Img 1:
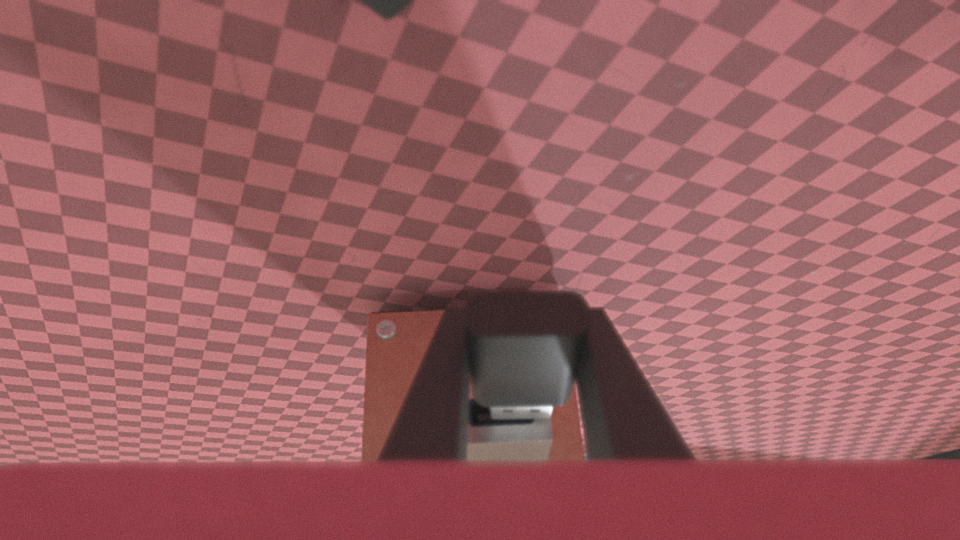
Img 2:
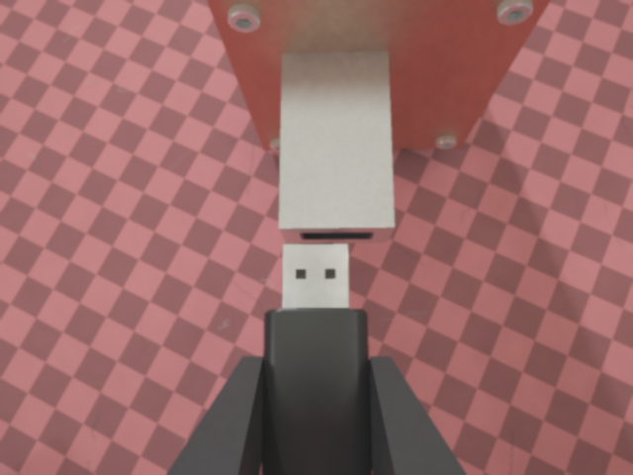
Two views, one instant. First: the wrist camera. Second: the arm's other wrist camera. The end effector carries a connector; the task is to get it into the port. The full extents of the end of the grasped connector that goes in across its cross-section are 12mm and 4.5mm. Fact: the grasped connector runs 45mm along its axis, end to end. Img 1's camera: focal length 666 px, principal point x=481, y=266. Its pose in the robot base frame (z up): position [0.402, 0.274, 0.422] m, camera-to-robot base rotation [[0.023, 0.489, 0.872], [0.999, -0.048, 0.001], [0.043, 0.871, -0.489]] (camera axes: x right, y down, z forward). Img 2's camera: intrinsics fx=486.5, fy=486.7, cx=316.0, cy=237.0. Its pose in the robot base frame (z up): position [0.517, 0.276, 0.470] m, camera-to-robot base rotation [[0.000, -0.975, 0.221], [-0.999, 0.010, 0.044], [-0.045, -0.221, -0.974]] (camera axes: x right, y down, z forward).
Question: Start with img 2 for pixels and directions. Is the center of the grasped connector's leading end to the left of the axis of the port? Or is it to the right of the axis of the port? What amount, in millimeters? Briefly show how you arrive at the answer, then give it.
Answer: Tip at x=315, y=245, port at x=336, y=236
Gap along the axis ≈ 1.8 mm
Pushed straight in, it lands at x=315, y=236
Its miss has a component of 21.2 px to the left
Scale that way ≈ 5.33 px/mm
Offset = 21.2 / 5.33 = 4.0 mm
Answer: Left, 4.0 mm
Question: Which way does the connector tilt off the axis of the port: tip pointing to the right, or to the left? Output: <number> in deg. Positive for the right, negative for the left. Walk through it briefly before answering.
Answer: Tip at x=315, y=245
30 mm back along its center line: x=316, y=415
If it were straight, that would be at x=315, y=415
The difference has a component of 1.3 px to the right
At about 5.77 px/mm, that's 1.3 / 5.77 = 0.2 mm
Its rear end leans asin(0.2 / 30) = 0° that way
Answer: 0
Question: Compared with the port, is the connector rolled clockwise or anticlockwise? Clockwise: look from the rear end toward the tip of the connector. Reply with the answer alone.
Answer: Clockwise
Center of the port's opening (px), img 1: x=501, y=411
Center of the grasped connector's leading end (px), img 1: x=520, y=408
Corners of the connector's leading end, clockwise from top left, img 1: x=491, y=397, x=549, y=397, x=550, y=418, x=491, y=419
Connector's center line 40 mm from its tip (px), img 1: x=525, y=328
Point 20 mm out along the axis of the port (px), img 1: x=501, y=378
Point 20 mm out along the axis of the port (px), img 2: x=337, y=345
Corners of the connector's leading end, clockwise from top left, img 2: x=282, y=243, x=348, y=242, x=346, y=247, x=284, y=248
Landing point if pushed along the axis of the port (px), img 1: x=520, y=410
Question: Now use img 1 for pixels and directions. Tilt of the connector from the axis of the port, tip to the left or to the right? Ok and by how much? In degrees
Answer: 0 deg
